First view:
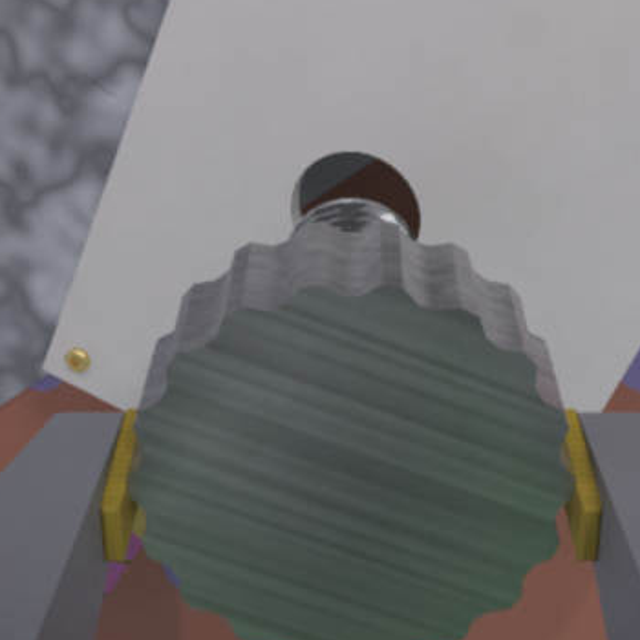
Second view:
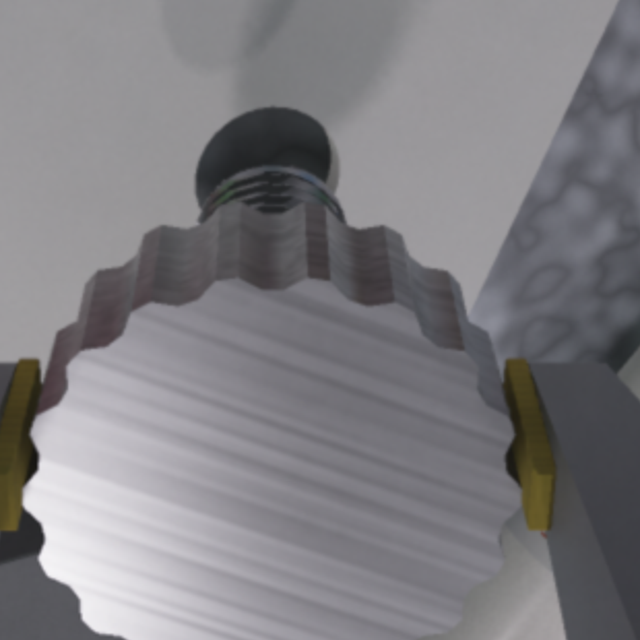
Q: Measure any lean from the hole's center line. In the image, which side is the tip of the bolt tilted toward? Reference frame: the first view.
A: Left

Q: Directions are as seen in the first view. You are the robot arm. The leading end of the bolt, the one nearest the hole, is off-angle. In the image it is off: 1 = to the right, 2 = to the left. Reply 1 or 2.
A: 2

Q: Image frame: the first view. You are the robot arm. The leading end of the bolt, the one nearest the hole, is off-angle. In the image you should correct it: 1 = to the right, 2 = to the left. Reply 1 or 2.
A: 1

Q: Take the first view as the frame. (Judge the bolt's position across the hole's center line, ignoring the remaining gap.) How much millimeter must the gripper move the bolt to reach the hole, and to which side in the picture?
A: 3.8 mm to the left

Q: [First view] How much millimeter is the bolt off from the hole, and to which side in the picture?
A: 3.8 mm to the right
